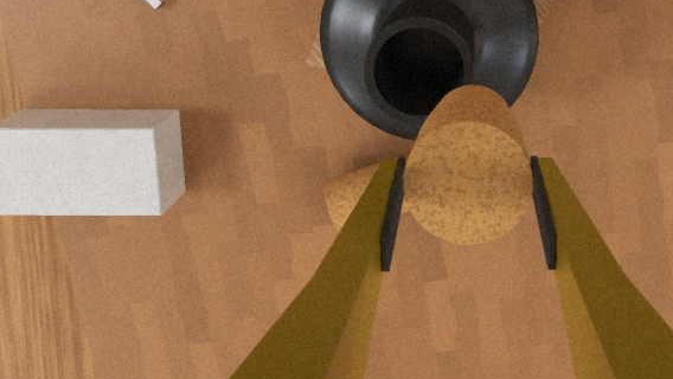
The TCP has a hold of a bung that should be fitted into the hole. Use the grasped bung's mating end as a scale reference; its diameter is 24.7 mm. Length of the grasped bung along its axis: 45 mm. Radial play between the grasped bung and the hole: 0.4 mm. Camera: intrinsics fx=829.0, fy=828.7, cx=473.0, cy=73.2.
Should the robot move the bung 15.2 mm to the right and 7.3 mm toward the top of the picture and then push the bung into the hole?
Not yet. That move goes the wrong way. Move the bung 15.2 mm to the left and 7.3 mm toward the top of the picture. Then push it straight in.
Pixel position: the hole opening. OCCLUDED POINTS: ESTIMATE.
(419, 72)
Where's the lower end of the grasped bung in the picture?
(472, 123)
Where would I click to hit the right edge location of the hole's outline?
(464, 72)
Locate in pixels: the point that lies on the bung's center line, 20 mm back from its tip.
(470, 147)
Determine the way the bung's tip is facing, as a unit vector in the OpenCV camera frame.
[0.02, -0.22, 0.98]
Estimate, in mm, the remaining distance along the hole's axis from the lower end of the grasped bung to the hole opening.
Can't tell exactly from nearly end-on: about 9 to 33 mm. A side view would settle it.
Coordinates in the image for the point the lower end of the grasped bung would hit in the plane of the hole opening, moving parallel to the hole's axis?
(473, 97)
